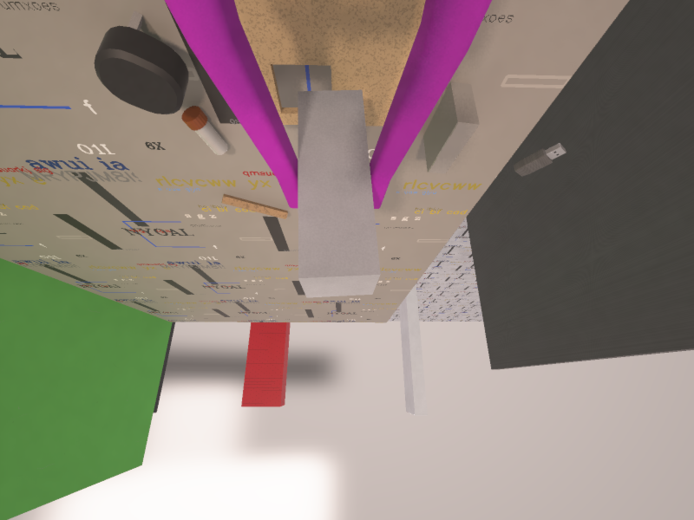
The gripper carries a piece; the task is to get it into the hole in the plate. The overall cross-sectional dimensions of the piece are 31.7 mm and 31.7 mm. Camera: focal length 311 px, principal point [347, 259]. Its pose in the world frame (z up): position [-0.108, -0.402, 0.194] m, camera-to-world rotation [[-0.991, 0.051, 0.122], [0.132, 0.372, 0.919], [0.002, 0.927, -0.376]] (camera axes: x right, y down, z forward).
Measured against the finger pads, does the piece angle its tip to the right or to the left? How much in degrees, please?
left, 3 degrees
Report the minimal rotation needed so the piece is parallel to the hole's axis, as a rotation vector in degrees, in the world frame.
[2, 3, 0]
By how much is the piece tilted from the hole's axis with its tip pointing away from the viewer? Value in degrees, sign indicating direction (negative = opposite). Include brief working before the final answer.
Tip at [331, 115]
50 mm back along its center line: [335, 195]
If it were straight, that would be at [329, 194]
The difference has a component of 1.3 px away from the viewer
At about 1.18 px/mm, that's 1.3 / 1.18 = 1.1 mm
Its rear end leans asin(1.1 / 50) = 1° that way, so its tip points toward the viewer
=> -1
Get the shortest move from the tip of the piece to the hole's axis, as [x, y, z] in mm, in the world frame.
[16.7, 1.7, 0.0]
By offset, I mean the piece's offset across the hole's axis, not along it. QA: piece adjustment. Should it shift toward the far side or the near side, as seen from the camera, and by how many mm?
Far side, 6.0 mm
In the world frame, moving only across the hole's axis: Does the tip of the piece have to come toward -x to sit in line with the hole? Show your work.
Move to the right ≈ -15.6 mm, along [-0.97, 0.26, 0.00]
Move away from the viewer ≈ 6.0 mm, along [0.26, 0.97, 0.00]
x: -15.6 × -0.97 + 6.0 × 0.26 = 16.7 mm
=> no
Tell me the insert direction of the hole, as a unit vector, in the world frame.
[0.00, 0.00, -1.00]
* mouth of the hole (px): [304, 91]
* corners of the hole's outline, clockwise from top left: [270, 64], [331, 65], [332, 114], [281, 113]
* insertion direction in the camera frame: [0.00, -0.93, 0.38]
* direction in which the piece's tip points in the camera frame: [-0.06, -0.94, 0.35]
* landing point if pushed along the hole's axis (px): [331, 85]
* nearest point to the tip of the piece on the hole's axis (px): [301, 121]
